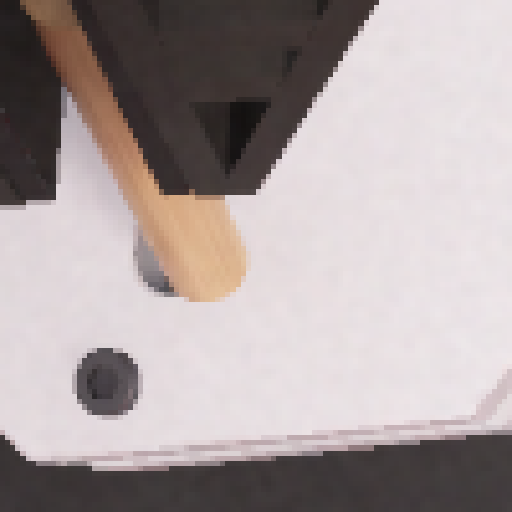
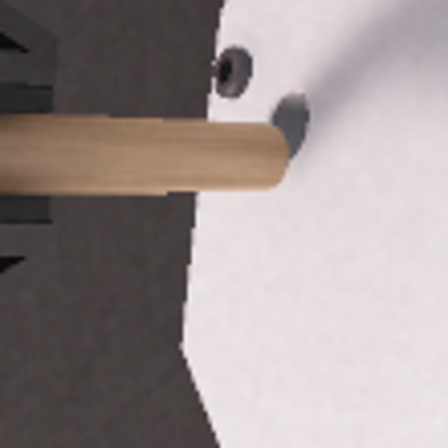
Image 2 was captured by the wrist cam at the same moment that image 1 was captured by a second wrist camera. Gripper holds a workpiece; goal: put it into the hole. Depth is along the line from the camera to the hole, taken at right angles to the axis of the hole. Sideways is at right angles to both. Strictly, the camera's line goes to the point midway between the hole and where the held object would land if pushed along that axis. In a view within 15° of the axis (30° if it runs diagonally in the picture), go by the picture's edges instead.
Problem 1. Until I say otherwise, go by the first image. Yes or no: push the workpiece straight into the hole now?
No. Tilt the workpiece's back end 16.4° down in the image, pivoting on its leading end. Shift the workpiece 3.6 mm away from the camera. Then push it straight in.
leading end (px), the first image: (206, 263)
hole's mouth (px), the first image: (172, 250)
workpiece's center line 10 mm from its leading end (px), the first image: (181, 210)
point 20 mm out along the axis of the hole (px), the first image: (70, 206)
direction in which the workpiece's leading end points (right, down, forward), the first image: [-0.04, 0.44, 0.90]
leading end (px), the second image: (264, 156)
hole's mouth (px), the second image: (286, 125)
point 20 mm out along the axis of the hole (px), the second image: (107, 86)
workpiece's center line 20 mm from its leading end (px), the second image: (110, 155)
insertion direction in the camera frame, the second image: [0.69, 0.16, 0.70]
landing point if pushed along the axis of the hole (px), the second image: (273, 158)
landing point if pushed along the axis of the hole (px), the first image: (211, 265)
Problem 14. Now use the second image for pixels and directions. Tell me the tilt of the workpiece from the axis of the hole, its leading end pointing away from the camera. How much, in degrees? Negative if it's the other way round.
15.0
